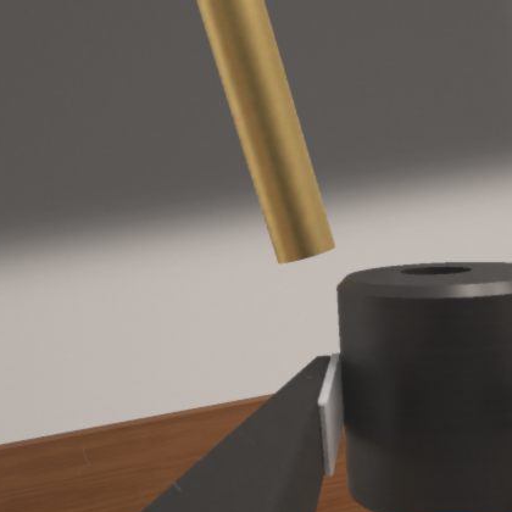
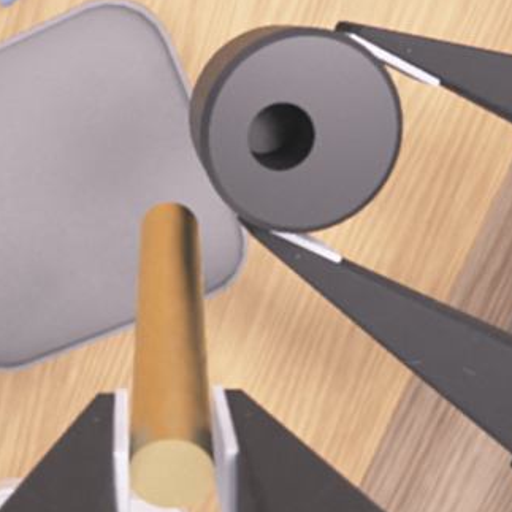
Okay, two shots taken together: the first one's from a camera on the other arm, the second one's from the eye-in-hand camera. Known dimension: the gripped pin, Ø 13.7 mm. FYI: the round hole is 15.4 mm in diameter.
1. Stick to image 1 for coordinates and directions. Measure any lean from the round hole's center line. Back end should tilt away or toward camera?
away
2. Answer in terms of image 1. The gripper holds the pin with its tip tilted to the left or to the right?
The tip is tilted to the right.
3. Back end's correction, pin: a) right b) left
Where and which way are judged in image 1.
a
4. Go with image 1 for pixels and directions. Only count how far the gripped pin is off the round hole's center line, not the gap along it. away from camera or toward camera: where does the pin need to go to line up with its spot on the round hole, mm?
toward camera, 16 mm
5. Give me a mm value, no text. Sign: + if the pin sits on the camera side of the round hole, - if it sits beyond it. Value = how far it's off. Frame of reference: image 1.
-16
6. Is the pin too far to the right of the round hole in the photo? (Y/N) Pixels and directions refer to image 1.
N
